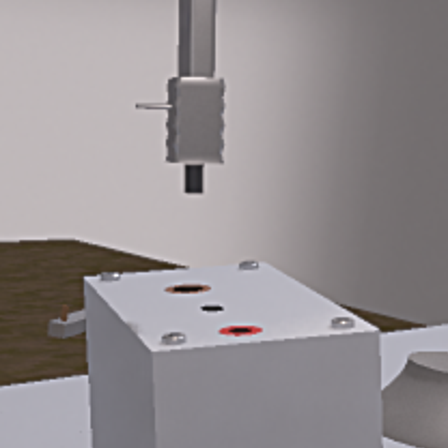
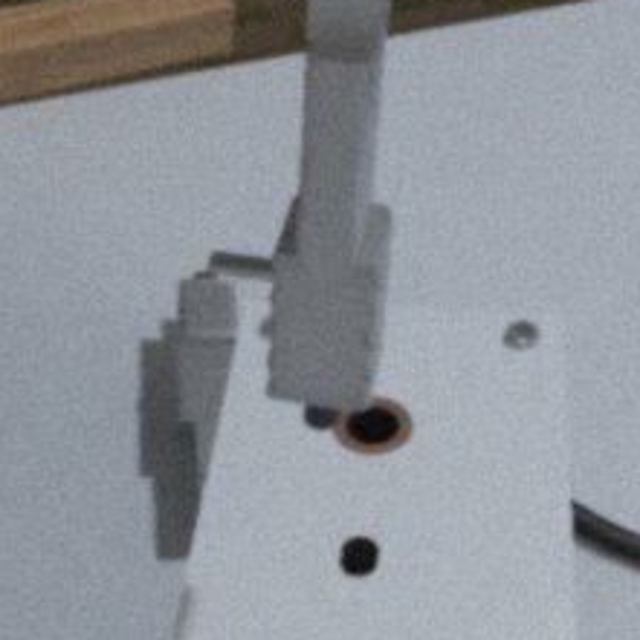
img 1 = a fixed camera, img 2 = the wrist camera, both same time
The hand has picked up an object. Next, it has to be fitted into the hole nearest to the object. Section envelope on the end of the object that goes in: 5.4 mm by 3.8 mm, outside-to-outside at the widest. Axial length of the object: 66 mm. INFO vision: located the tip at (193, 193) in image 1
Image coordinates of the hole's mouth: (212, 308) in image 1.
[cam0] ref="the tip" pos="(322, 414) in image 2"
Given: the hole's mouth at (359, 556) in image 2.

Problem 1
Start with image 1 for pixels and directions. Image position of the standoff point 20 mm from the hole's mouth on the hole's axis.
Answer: (208, 214)
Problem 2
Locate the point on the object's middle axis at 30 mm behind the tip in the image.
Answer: (196, 47)
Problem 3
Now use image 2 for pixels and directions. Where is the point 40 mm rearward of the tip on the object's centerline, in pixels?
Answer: (345, 78)
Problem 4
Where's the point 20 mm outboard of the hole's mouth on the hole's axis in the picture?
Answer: (356, 436)
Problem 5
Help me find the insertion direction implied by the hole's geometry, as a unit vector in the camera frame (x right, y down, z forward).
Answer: [-0.01, 0.78, 0.63]
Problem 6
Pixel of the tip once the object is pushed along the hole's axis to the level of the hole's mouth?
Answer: (328, 566)
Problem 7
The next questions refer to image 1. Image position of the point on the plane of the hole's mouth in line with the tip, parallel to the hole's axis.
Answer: (198, 311)
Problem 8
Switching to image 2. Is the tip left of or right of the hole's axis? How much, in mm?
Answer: Left, 3.6 mm
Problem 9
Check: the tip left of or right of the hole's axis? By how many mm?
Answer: Left, 3.6 mm
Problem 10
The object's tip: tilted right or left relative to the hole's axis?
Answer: Left
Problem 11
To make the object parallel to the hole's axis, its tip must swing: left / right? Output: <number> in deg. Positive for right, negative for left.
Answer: 5
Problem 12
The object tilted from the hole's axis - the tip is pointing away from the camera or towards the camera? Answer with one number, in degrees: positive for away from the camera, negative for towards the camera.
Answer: -3
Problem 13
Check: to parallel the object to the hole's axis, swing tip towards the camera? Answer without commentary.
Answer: No
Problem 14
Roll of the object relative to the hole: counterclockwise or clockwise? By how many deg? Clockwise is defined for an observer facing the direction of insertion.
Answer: Clockwise, 4°
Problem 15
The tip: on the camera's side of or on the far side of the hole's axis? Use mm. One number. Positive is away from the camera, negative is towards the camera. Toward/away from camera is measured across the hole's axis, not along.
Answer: -1.3
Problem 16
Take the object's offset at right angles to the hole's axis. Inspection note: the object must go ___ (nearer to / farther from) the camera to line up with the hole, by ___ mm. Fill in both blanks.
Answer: Farther from, 1.3 mm
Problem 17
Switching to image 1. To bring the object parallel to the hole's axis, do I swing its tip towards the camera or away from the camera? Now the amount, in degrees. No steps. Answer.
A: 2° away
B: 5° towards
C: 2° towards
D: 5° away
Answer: D
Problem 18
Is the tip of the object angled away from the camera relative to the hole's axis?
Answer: No
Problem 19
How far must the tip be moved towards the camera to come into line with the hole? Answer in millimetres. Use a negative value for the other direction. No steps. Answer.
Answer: -2.4
